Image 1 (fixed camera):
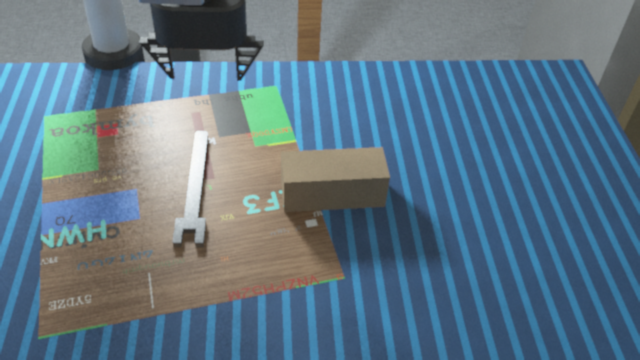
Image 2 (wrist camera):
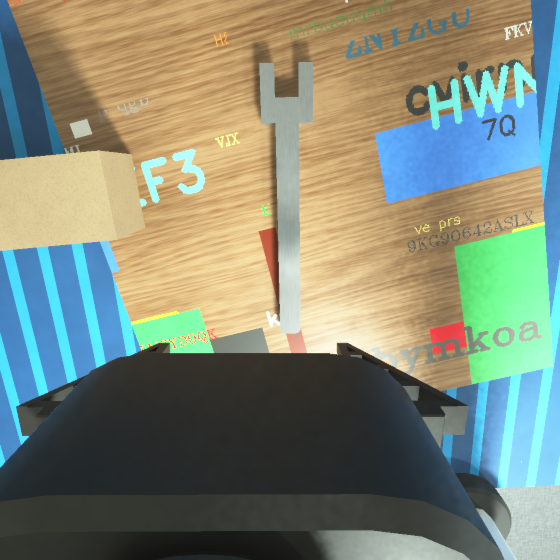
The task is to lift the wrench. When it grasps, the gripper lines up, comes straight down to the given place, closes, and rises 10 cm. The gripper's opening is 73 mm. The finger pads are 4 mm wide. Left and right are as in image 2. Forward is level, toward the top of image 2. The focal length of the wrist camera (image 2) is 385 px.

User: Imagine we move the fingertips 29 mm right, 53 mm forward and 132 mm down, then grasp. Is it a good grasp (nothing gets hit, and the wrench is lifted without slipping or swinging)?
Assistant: Yes

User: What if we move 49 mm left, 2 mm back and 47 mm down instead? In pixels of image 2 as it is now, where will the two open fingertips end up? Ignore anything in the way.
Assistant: (104, 314) and (235, 314)

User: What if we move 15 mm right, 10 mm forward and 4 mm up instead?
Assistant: (202, 329) and (374, 329)

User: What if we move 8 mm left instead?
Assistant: (152, 346) and (319, 346)

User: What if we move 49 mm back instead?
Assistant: (178, 440) and (332, 440)

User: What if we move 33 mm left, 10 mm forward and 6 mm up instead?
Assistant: (85, 332) and (261, 332)

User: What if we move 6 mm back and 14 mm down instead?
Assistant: (179, 345) and (331, 345)

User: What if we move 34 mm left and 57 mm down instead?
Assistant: (138, 303) and (264, 303)

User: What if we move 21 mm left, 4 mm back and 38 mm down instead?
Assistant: (149, 323) and (285, 323)
